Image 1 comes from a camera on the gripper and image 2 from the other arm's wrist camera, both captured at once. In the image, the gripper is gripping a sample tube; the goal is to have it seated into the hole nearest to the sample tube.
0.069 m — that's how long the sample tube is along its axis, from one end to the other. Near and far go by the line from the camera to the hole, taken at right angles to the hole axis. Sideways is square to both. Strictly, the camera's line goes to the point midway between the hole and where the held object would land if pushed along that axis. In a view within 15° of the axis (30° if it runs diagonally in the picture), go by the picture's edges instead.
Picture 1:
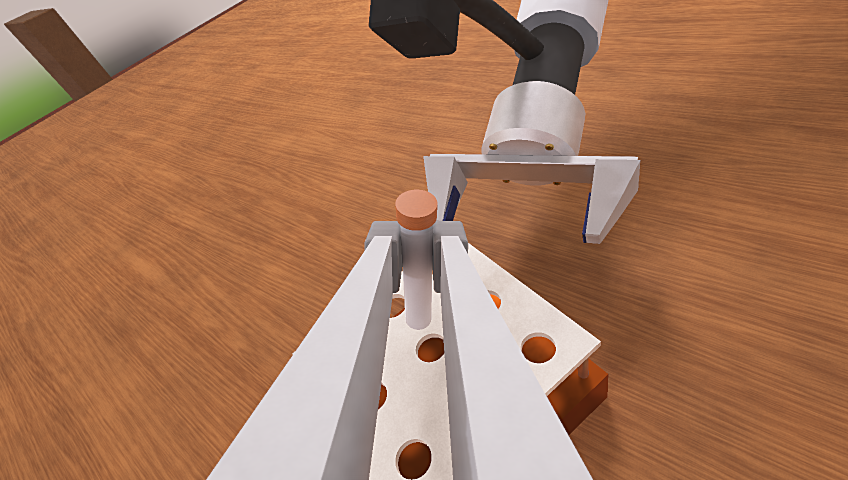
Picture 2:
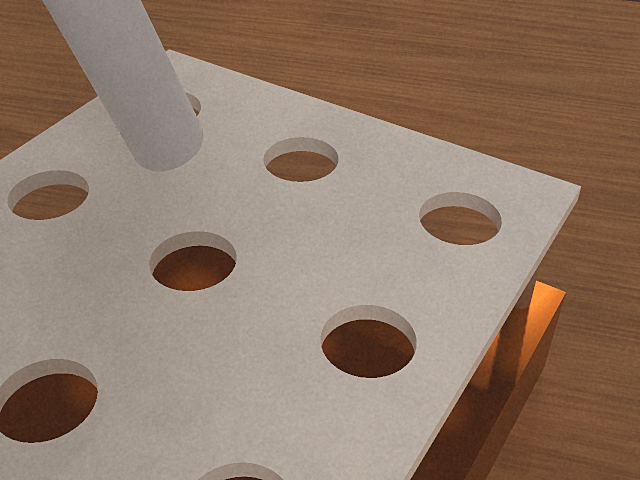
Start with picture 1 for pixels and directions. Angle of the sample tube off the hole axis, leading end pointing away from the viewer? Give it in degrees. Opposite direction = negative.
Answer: 7

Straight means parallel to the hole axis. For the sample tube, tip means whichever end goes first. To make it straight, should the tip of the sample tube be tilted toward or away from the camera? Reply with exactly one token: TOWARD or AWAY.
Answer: TOWARD

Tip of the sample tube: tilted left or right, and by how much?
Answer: Left by 14°

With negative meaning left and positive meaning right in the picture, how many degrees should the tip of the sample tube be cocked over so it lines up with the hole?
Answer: 14°
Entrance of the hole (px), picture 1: (431, 347)
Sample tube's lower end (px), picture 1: (418, 319)
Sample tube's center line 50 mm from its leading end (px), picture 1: (417, 242)
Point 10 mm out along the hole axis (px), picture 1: (425, 336)
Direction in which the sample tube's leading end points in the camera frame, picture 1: [0.00, 0.69, 0.72]
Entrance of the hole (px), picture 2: (193, 260)
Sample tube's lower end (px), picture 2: (171, 148)
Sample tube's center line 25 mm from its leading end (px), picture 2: (99, 12)
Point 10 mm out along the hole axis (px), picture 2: (187, 216)
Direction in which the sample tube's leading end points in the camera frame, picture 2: [0.26, 0.65, 0.71]
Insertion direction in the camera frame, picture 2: [0.00, 0.74, 0.67]
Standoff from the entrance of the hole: 24.3 mm
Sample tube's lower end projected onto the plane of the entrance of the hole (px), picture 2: (188, 261)
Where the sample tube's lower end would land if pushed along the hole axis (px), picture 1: (432, 347)
